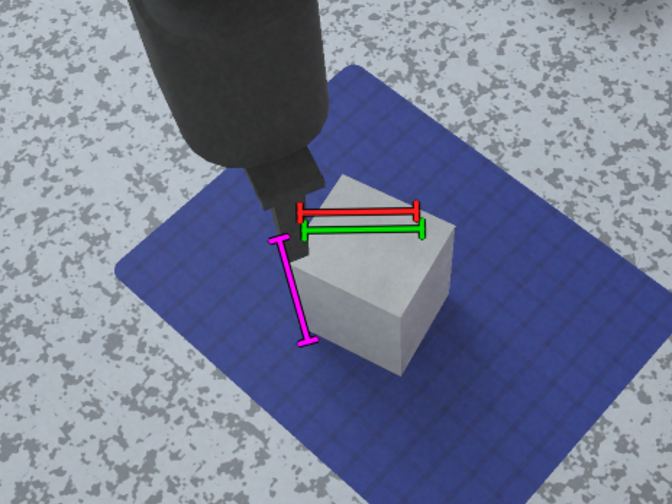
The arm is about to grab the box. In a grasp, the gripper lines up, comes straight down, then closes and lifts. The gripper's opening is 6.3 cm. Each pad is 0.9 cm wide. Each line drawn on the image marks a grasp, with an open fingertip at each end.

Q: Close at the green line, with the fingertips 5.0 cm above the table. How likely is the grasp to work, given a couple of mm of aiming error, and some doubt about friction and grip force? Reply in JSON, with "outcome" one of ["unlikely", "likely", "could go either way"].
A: {"outcome": "unlikely"}
